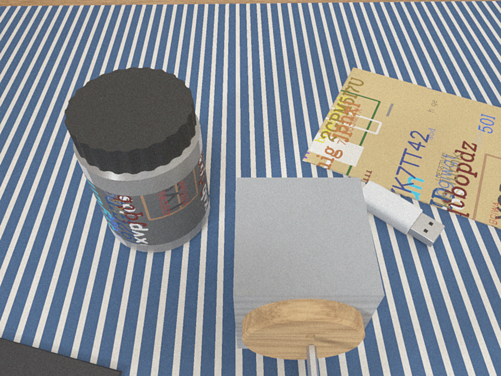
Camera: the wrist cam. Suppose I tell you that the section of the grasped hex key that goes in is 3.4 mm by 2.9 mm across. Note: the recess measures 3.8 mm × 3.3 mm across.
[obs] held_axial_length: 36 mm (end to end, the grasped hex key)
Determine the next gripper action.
It's lined up and straight, so guide it straight in.
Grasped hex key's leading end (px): (311, 345)
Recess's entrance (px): (310, 336)
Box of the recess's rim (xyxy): [305, 334, 316, 337]
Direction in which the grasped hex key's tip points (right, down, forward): [0.00, -0.79, 0.62]
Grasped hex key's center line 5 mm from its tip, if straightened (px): (312, 361)
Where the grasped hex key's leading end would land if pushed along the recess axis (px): (310, 336)
